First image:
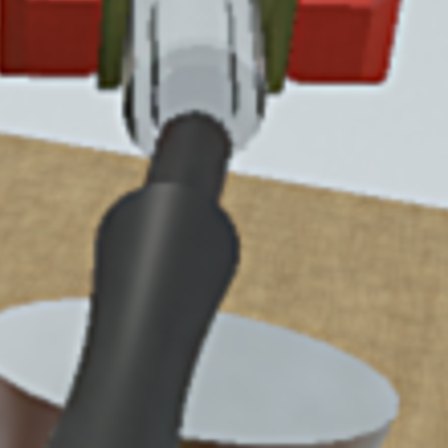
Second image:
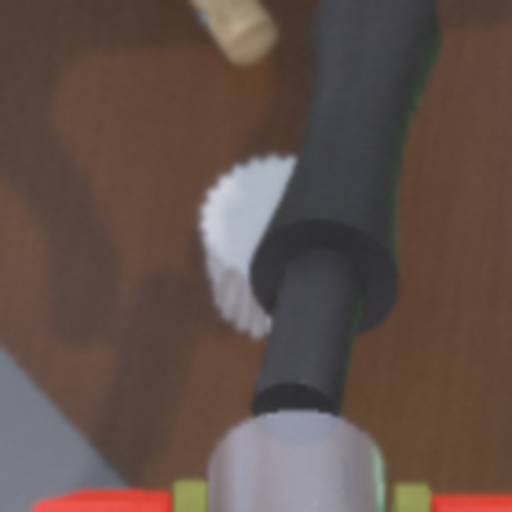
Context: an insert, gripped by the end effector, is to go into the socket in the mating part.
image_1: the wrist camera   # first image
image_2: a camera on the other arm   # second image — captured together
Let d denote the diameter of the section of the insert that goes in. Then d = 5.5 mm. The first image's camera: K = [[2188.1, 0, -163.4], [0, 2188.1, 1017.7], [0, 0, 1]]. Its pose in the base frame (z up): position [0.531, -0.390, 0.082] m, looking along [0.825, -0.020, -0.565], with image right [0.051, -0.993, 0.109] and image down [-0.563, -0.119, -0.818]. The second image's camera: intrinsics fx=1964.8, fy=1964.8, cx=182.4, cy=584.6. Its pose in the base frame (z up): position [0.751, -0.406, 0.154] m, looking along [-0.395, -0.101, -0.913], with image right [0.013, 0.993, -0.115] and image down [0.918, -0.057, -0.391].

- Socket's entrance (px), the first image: (194, 108)
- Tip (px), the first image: (194, 145)
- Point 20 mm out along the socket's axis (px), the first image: (200, 266)
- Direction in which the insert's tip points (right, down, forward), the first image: [0.24, -0.78, 0.58]
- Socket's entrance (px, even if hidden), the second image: (295, 467)
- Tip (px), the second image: (294, 414)
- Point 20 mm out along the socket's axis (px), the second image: (290, 247)
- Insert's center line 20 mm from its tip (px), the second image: (337, 214)
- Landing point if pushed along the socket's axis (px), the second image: (295, 469)
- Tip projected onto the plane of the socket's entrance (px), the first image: (193, 110)

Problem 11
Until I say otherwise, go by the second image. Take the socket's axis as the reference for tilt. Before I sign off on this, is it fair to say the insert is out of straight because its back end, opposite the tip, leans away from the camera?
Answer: Yes

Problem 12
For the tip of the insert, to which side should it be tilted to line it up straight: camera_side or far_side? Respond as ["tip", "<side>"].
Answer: ["tip", "far_side"]

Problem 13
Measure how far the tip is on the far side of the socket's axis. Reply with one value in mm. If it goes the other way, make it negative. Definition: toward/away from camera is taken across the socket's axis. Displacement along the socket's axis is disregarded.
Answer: 0.2

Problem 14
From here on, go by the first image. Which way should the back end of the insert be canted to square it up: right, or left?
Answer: It should be canted right.

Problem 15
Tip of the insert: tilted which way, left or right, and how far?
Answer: 9° to the right
